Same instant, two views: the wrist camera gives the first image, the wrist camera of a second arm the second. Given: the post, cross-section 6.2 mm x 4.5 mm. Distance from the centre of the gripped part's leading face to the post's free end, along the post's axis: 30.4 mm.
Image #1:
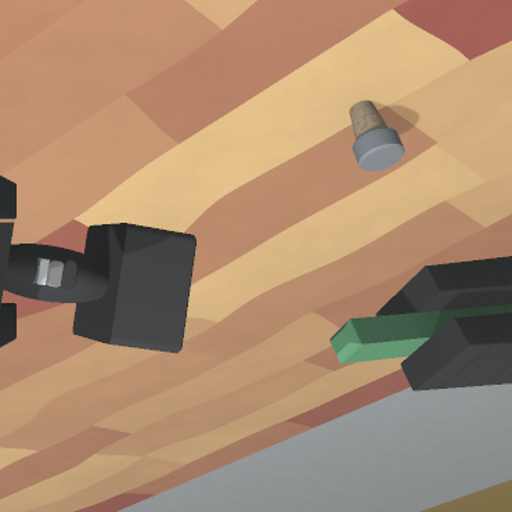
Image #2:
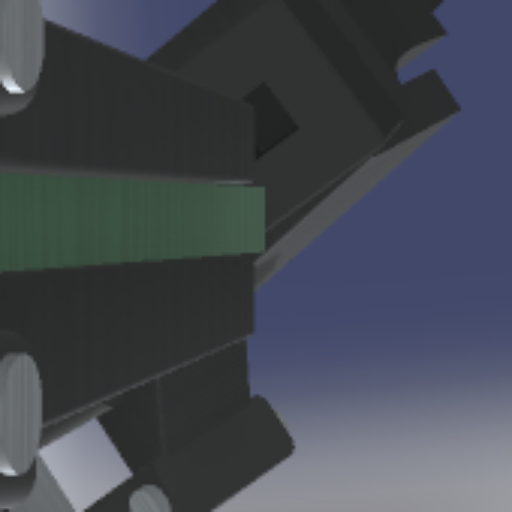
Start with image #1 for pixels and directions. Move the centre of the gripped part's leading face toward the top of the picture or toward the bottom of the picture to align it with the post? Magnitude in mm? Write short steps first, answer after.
Leading end at (165, 291), post at (339, 342)
Gap along the axis ≈ 30.4 mm
Pushed straight on, it lands at (337, 280)
Its miss has a component of 61.8 px toward the top of the picture
Scale that way ≈ 6.56 px/mm
Offset = 61.8 / 6.56 = 9.4 mm
Answer: 9.4 mm down
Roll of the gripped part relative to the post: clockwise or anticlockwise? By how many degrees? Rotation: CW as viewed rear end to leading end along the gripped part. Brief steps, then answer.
Across its leading end, its midline runs from (157, 348) to (173, 235)
Matched to the post, that would run from (171, 340) to (160, 245)
So it's rolled about 35° clockwise
Answer: 35° clockwise
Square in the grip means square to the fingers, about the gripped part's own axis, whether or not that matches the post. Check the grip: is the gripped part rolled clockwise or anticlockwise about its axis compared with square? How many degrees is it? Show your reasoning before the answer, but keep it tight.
Across its leading end, its midline runs from (157, 348) to (173, 235)
Square in the fingers, that would run from (158, 348) to (173, 235)
So it's rolled about 1° clockwise
Answer: 1° clockwise
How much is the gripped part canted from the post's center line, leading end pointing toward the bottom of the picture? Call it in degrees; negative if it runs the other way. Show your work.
Leading end at (165, 291)
20 mm back along its center line: (29, 270)
If it were straight, that would be at (33, 300)
The difference has a component of 30.8 px toward the top of the picture
At about 7.54 px/mm, that's 30.8 / 7.54 = 4.1 mm
Its rear end leans asin(4.1 / 20) = 12° that way, so its leading end points toward the bottom of the picture
Answer: 12
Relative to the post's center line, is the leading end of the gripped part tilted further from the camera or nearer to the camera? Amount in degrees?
6° nearer
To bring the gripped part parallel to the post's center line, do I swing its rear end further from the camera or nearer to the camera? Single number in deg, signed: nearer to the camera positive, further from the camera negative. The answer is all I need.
6
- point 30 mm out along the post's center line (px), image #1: (170, 359)
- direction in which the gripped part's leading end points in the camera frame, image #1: [0.94, 0.18, 0.30]
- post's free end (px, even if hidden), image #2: (225, 219)
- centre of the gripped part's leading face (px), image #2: (251, 127)
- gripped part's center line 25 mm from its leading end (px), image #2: (311, 77)
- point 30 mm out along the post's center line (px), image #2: (313, 219)
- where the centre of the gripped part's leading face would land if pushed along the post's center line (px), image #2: (150, 110)
